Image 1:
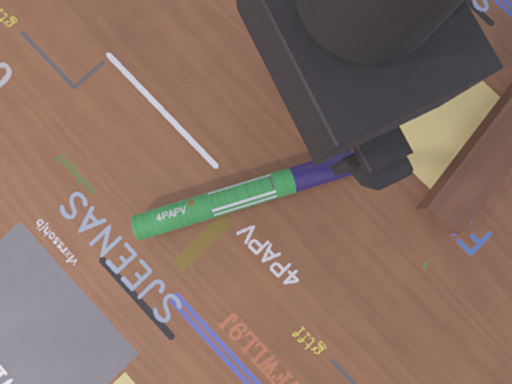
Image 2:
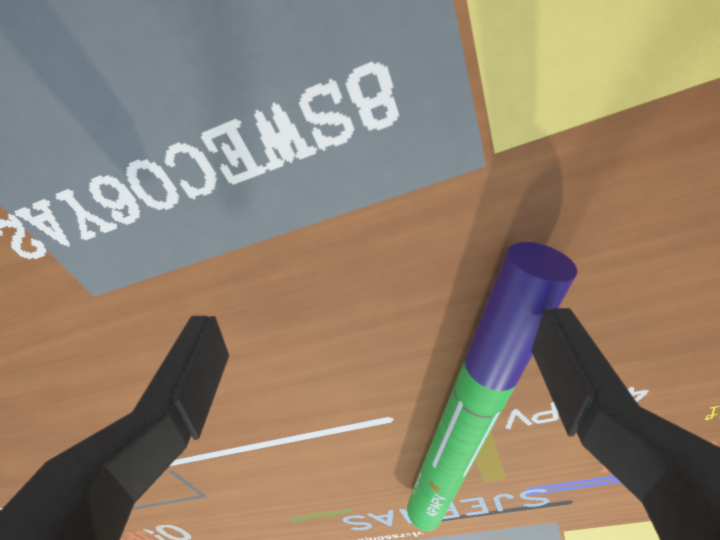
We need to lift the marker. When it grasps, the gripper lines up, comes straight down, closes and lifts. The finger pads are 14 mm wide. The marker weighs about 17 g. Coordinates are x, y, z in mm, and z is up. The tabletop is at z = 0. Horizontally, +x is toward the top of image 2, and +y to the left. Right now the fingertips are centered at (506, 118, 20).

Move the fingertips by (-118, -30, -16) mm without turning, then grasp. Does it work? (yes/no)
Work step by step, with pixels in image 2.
Open fingertips: (355, 494) and (522, 493)
Their height above the table: 4 mm
Way in: clear.
The fingers overlap it by 12 mm from their tips.
Width at the pads: 16 mm
Once gripped, the pads press on it head-on.
Weight: about 17 g
Center of mass: (465, 423), 62 mm horizontally from the middle of where it's gripped
The pads can hold that.
Answer: yes
